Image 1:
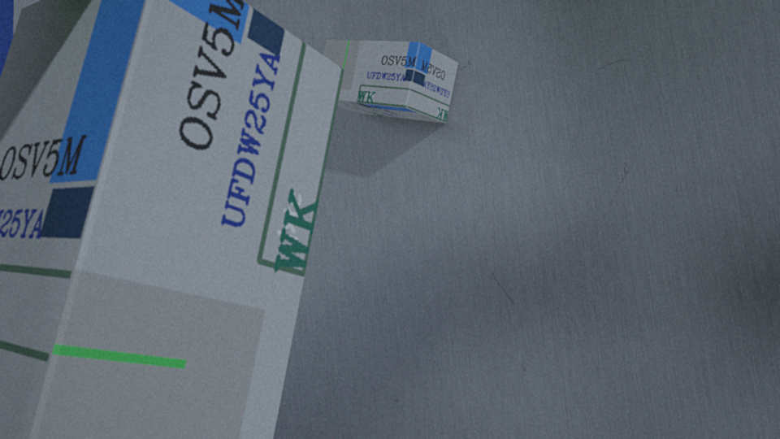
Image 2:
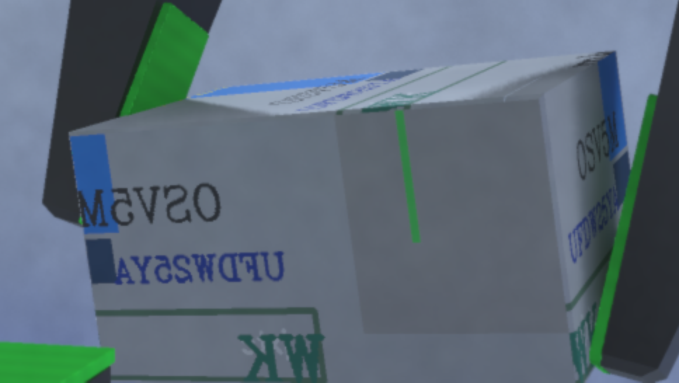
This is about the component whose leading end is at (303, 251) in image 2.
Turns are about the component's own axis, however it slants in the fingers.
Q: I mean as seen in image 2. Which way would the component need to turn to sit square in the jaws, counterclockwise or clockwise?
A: clockwise
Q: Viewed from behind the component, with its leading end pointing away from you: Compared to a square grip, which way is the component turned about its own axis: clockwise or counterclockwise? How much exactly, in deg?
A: 15° clockwise
